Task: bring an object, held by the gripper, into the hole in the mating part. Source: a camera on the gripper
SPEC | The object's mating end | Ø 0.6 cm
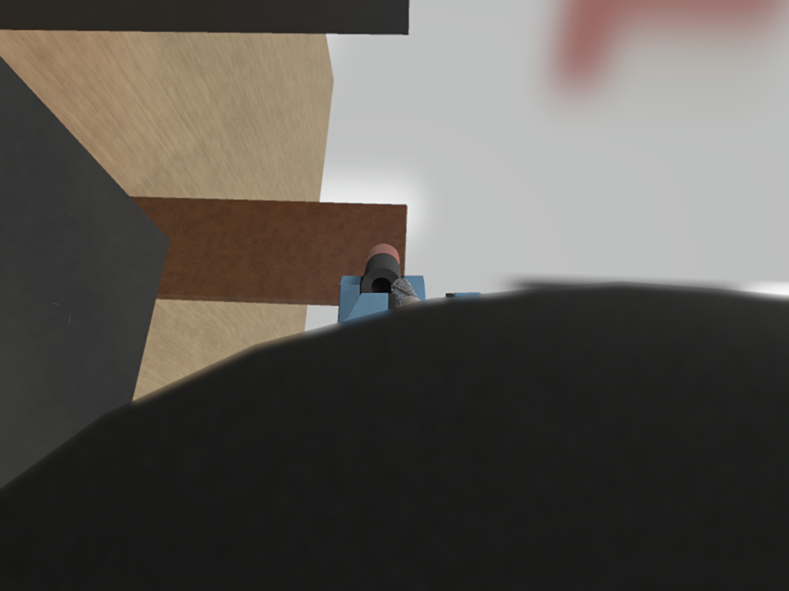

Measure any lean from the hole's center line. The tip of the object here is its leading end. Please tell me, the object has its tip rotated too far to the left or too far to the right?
Too far to the left.

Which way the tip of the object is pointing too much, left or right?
It points too much to the left.

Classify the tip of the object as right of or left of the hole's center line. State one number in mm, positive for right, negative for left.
+5.7

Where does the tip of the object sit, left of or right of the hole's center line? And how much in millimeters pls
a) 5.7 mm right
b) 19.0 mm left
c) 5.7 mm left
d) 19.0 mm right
a

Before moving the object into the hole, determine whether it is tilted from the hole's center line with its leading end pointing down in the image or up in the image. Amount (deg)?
0.0°

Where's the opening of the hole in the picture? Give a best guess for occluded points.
(381, 287)

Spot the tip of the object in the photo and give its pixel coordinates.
(400, 287)

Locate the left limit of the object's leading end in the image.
(390, 288)

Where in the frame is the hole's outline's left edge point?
(371, 287)

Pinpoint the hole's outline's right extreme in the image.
(392, 287)

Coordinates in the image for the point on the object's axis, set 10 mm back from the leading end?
(405, 296)

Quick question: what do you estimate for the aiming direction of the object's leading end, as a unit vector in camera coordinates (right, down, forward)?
[-0.10, -0.26, 0.96]

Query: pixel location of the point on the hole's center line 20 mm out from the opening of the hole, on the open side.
(380, 305)

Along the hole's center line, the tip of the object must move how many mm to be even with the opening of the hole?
Unclear from nearly end-on: probably 0 to 14 mm. A side view would help.

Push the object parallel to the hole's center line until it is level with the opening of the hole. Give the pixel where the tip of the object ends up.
(400, 287)

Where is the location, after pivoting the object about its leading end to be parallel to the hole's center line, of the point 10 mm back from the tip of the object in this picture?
(401, 296)

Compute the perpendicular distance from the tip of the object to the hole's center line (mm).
5.7
